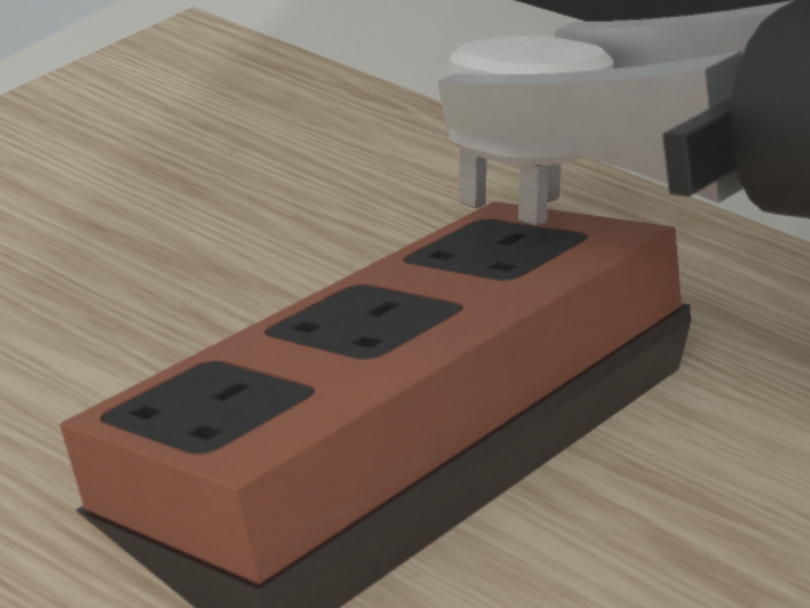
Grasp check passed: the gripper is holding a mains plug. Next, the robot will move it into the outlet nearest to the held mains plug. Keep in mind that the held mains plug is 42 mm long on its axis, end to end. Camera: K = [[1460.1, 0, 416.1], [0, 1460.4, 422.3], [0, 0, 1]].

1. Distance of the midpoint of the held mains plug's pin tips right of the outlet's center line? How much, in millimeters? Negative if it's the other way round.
9.8
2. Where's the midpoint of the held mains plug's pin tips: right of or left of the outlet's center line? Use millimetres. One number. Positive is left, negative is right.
-9.8
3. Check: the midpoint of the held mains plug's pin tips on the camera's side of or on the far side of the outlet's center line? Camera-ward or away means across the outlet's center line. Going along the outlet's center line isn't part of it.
far side
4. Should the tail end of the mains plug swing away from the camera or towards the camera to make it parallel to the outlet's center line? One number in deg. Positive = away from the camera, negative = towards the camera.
-1
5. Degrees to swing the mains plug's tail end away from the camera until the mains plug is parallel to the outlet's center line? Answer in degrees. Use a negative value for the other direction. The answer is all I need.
-1
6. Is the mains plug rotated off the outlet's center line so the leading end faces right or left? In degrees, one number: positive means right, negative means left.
-9
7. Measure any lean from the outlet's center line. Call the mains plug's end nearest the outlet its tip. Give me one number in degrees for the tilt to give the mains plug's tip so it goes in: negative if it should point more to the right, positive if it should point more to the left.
-9°
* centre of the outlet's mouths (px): (494,247)
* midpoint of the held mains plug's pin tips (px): (525,206)
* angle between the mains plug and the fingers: 83°
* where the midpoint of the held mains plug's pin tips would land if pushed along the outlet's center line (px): (530,240)
